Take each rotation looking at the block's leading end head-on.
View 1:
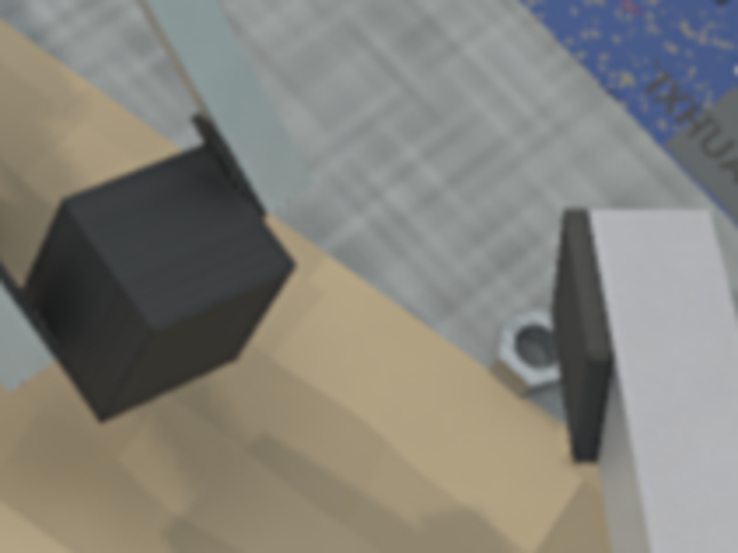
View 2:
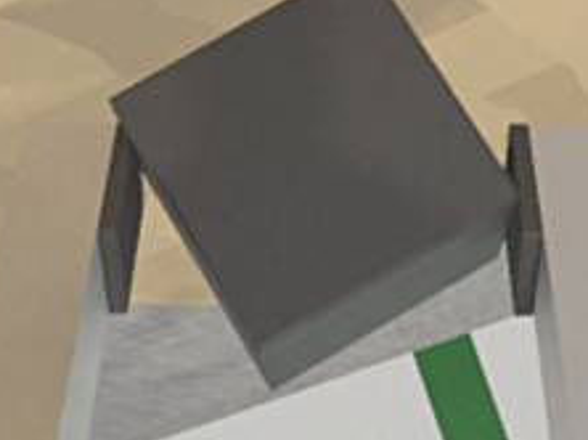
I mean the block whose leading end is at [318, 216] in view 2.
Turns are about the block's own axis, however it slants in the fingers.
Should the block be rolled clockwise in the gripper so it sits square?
no
